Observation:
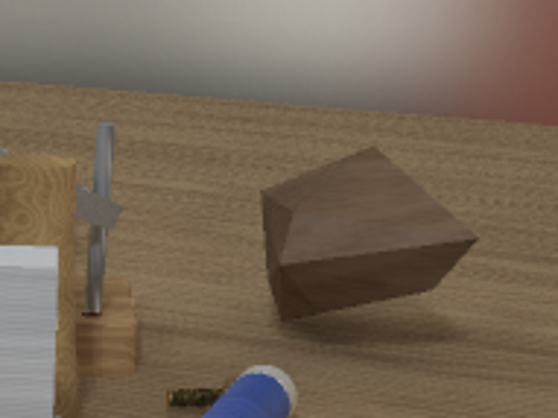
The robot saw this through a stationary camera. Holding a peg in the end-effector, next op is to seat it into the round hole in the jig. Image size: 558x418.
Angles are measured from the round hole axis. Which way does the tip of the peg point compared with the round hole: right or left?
Left
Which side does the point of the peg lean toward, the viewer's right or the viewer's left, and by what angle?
The viewer's left, 2°
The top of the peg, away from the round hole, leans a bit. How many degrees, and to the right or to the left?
2° to the right
